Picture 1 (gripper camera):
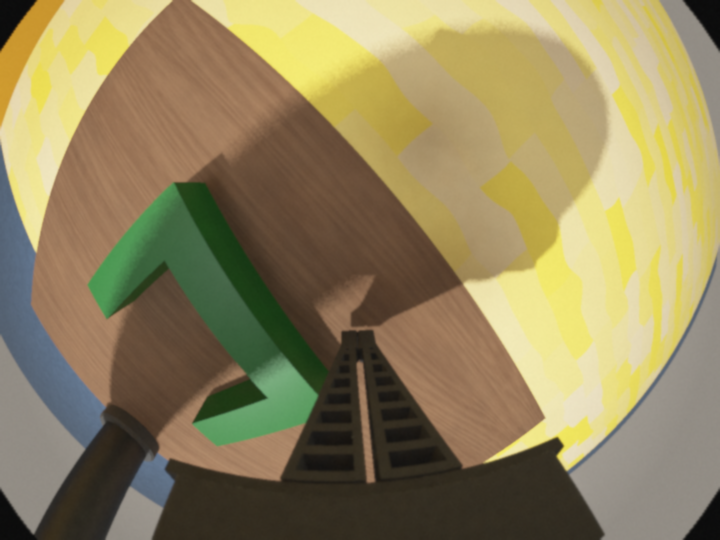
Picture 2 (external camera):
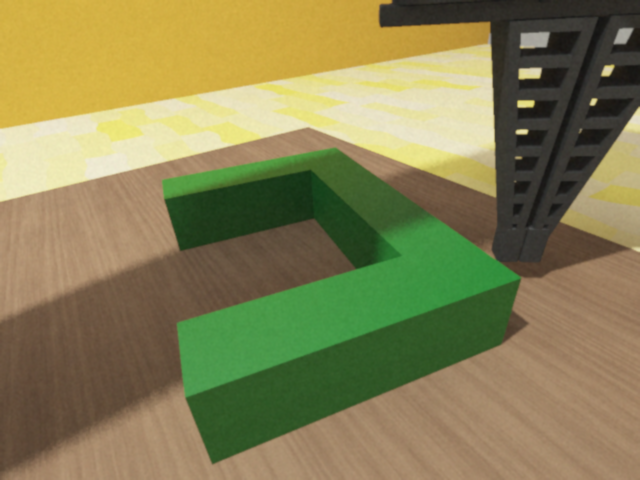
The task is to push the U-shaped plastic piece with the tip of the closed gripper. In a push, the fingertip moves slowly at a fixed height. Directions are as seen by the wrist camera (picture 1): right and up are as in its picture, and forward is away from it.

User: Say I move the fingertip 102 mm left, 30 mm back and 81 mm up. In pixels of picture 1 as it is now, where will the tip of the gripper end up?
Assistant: (182, 200)

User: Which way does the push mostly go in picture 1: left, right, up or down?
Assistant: left

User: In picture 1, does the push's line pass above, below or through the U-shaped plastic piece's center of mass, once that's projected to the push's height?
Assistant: Above it

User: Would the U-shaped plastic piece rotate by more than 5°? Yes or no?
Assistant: Yes

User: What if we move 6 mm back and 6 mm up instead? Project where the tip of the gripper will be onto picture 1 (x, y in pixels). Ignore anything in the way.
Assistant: (357, 330)

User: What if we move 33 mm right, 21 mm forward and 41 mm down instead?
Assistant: (403, 383)

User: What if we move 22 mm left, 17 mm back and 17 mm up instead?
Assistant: (316, 313)

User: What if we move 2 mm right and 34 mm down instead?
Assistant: (361, 388)
